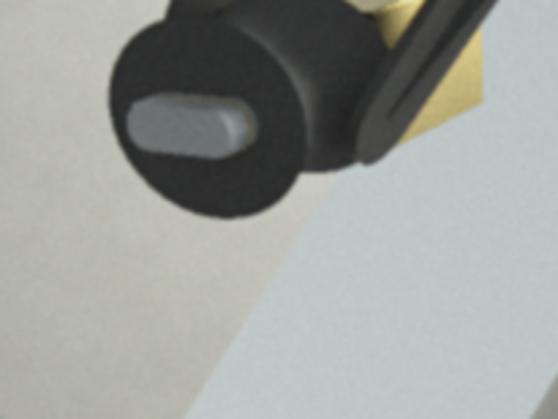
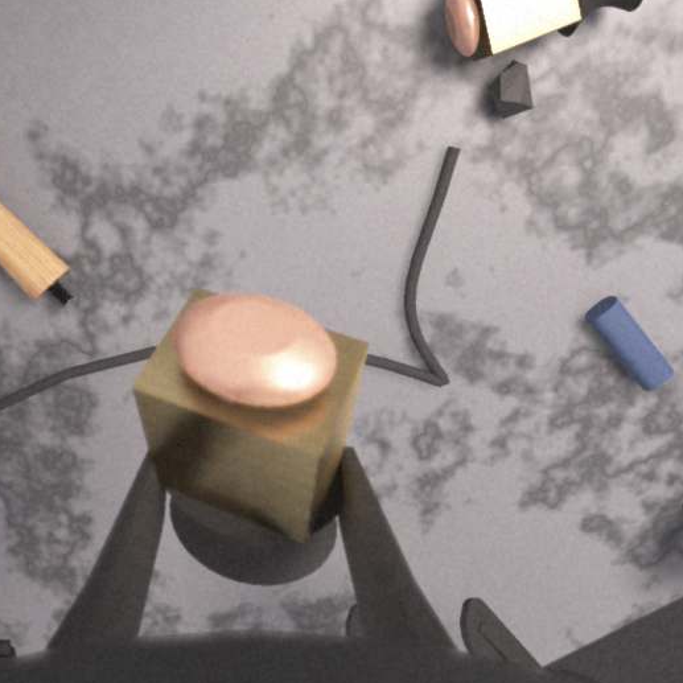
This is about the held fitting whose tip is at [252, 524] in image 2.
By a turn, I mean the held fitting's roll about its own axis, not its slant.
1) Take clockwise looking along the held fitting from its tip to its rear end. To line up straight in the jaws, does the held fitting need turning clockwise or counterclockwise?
Clockwise

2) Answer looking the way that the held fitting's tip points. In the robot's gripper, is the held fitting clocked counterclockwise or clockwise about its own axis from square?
Clockwise

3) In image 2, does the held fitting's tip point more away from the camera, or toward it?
Away

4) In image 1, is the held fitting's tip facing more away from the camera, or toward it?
Toward
